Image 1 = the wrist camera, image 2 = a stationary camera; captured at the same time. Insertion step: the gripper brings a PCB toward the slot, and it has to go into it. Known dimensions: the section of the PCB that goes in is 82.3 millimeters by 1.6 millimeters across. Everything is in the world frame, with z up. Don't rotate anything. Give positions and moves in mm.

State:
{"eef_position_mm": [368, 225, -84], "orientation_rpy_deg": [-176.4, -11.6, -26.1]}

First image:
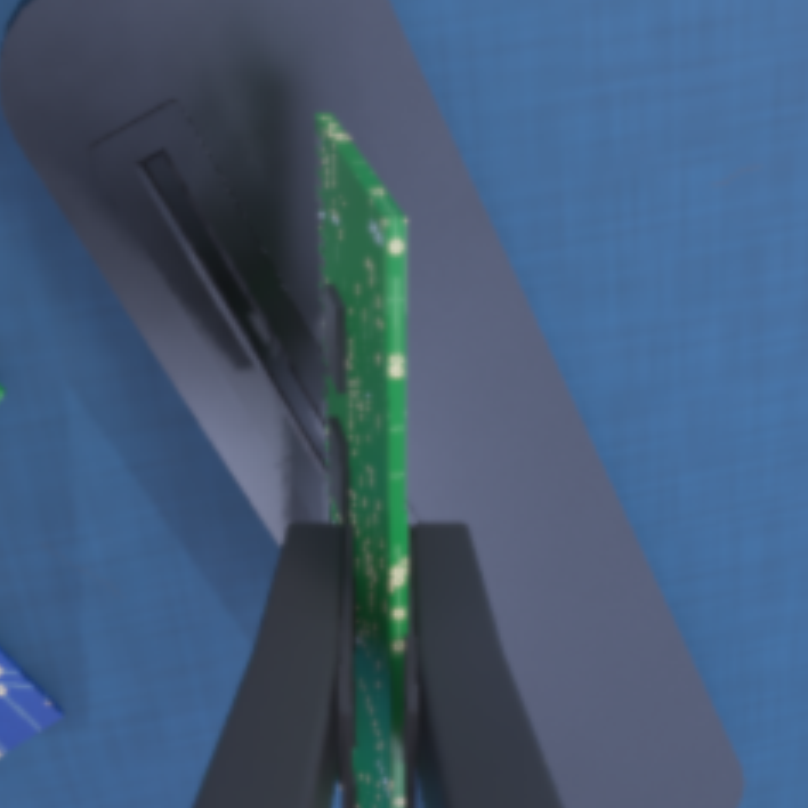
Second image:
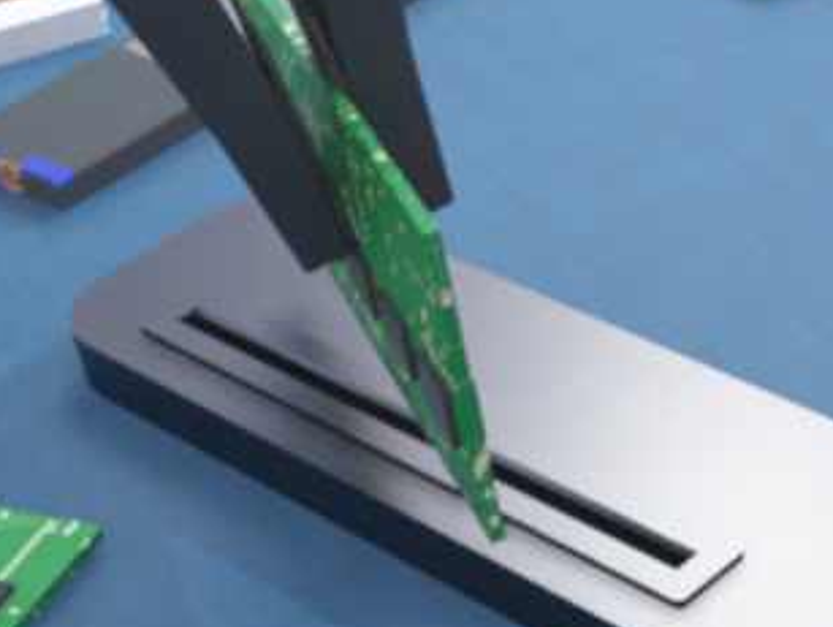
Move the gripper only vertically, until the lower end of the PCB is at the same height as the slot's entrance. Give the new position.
[368, 225, -94]
